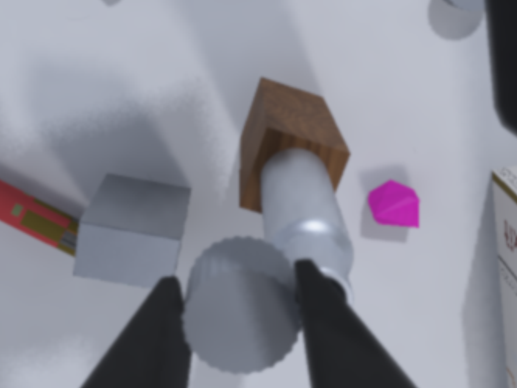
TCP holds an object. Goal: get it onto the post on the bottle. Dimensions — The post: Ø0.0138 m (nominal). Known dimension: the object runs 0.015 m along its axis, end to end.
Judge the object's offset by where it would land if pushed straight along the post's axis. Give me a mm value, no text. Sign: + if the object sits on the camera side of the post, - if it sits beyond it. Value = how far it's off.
5.0

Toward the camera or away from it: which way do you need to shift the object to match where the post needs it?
Away

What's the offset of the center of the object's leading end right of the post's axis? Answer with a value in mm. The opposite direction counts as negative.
-14.4

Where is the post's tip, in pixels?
(318, 301)

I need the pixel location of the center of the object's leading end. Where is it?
(242, 285)

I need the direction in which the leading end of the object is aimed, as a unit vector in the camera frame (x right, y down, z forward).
[-0.02, -0.34, 0.94]

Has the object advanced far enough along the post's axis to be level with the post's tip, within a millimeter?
yes

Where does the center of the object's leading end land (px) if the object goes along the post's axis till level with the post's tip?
(242, 285)

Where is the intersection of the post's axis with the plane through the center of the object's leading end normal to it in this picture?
(318, 301)
